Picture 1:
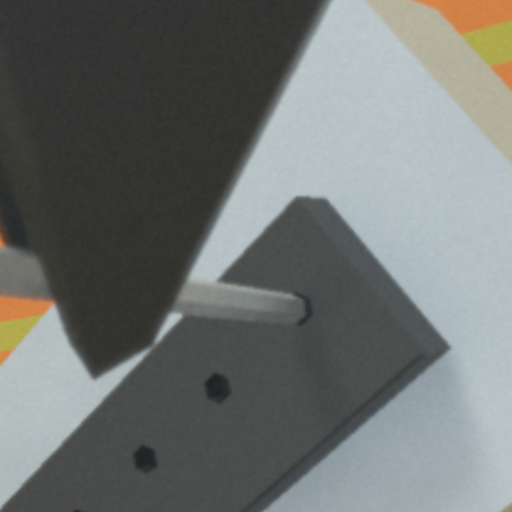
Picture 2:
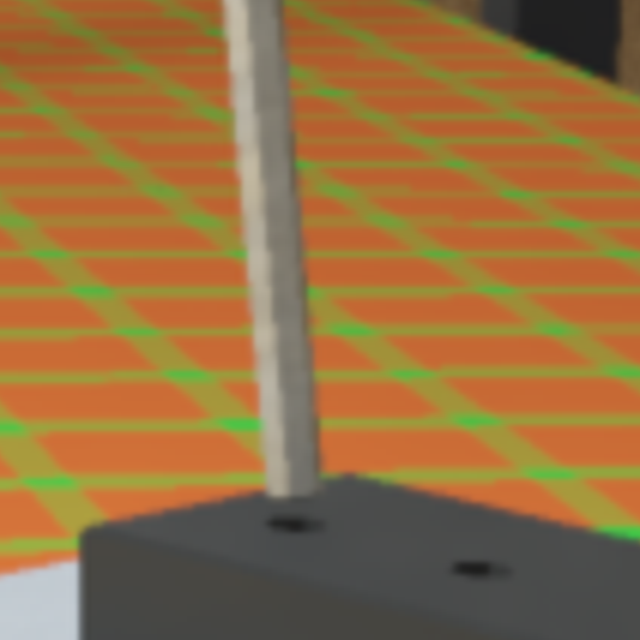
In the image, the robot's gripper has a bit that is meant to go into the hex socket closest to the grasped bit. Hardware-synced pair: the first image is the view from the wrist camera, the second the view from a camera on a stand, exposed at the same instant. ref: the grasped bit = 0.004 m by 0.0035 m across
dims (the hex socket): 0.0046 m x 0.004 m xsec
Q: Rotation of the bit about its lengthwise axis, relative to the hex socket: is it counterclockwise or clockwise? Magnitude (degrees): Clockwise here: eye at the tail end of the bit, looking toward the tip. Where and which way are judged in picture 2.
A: Clockwise, 3 degrees

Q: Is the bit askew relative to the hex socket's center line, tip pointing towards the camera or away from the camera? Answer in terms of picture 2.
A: Towards

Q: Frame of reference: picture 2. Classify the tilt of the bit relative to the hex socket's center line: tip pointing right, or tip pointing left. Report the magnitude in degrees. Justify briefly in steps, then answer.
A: Tip at (296, 497)
30 mm back along its center line: (259, 58)
If it were straight, that would be at (310, 61)
The difference has a component of 51.6 px left
At about 15.04 px/mm, that's 51.6 / 15.04 = 3.4 mm
Its tail end leans asin(3.4 / 30) = 7° that way, so its tip points right
=> Right, 7 degrees

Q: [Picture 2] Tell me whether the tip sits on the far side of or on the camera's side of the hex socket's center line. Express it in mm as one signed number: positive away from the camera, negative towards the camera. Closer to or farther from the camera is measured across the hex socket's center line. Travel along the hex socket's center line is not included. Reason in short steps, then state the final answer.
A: Picture 2: tip at (296, 497), hex socket at (296, 524)
Picture 1: tip at (292, 309), hex socket at (298, 309)
Let g be the gap along the axis, d the offset away from picture 2's camera, and s the offset to the right in picture 2
s ≈ -0.1 mm
In picture 2 it looks 1.9 mm out along the axis: 0.97 g + 0.23 d = 1.9
In picture 1 it looks 0.8 mm out along the axis: 0.44 g - 0.87 d + 0.21 s = 0.8
Solving: g = 1.9 mm, d = 0.0 mm
=> 0.0
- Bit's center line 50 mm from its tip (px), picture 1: (123, 287)
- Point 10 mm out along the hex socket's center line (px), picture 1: (262, 314)
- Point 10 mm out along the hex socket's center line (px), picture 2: (301, 382)
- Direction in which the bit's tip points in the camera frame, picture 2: [0.06, 0.98, 0.18]
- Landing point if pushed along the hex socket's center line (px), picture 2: (295, 524)
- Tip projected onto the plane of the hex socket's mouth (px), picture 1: (298, 309)
